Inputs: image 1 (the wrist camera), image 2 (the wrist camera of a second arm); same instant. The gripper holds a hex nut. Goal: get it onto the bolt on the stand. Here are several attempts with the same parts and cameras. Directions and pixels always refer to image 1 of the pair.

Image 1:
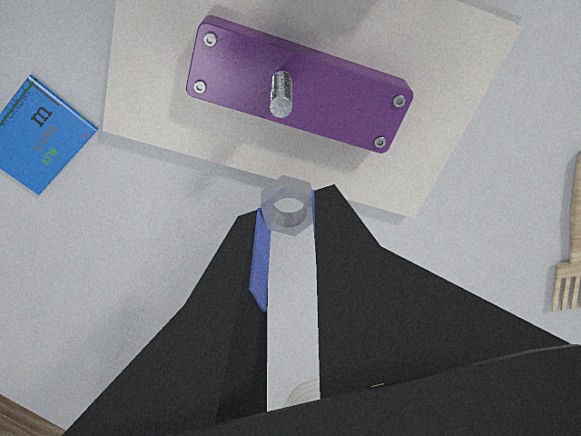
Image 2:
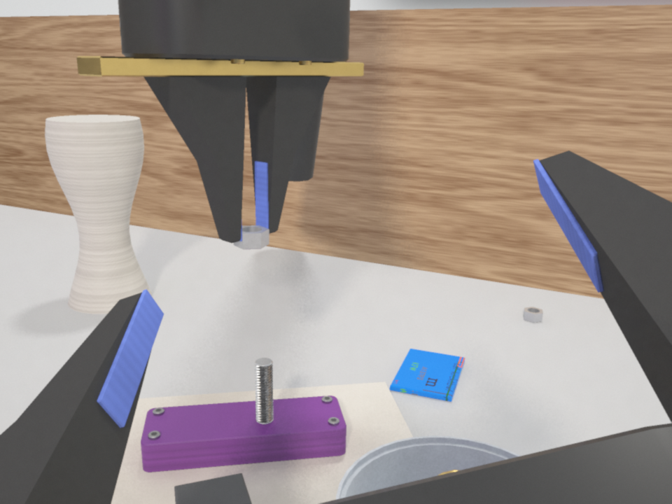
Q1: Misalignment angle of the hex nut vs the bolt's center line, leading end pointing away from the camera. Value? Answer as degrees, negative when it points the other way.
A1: 0

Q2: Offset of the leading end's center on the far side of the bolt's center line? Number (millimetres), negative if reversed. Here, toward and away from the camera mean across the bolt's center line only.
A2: 4.6

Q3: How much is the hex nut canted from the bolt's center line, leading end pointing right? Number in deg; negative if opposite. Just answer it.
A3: 0

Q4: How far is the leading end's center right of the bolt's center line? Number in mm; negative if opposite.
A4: 3.1

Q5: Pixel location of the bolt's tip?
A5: (280, 107)

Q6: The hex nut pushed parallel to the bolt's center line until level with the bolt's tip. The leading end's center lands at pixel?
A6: (289, 120)

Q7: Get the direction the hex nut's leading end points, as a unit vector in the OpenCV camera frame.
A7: [0.00, -0.56, 0.83]

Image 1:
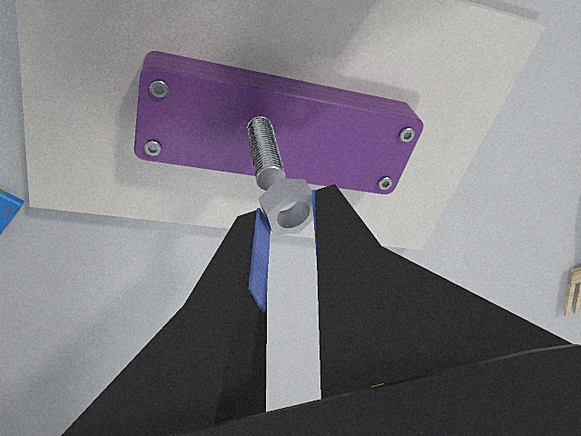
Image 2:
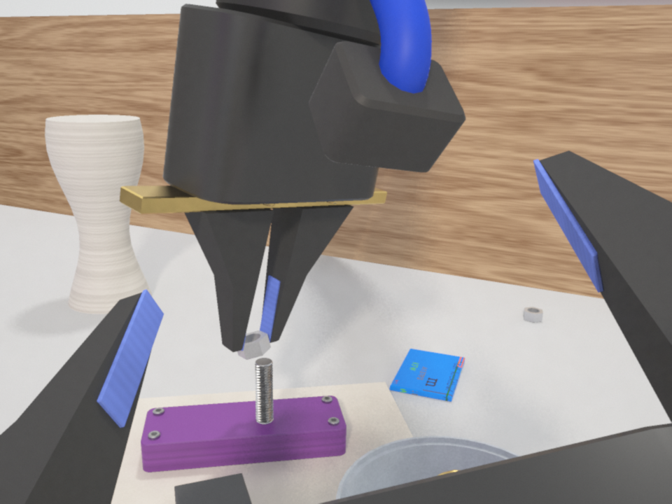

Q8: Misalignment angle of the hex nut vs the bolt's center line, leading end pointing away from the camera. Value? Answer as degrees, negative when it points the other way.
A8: -8

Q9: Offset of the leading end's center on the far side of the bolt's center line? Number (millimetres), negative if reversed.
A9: 4.1

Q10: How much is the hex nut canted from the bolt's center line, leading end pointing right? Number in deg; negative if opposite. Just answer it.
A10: -12

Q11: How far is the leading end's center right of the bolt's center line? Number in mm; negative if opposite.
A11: 2.2

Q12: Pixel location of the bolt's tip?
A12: (271, 179)

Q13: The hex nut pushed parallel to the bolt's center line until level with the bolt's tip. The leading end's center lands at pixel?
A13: (282, 190)

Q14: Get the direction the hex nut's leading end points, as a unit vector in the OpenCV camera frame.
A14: [-0.37, -0.65, 0.66]

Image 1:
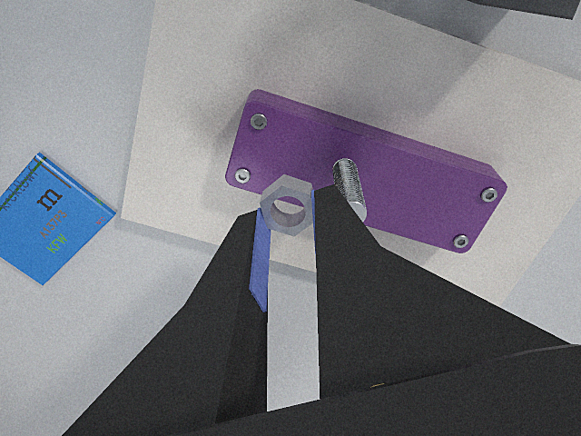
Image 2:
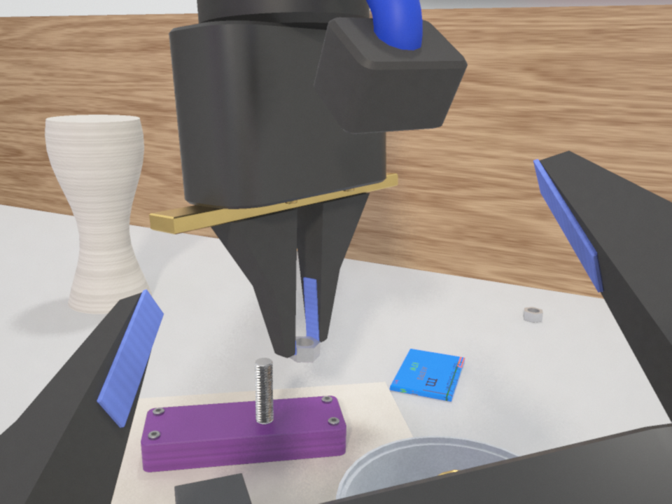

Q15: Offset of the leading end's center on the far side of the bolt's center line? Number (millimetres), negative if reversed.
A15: -6.5

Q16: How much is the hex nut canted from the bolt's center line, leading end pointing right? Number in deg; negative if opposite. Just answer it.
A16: 3

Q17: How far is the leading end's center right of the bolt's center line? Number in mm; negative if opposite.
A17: -16.2

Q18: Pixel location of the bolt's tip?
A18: (352, 214)

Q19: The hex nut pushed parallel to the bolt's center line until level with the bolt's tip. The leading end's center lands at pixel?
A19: (290, 196)

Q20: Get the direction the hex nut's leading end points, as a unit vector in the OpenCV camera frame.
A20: [0.08, -0.50, 0.86]
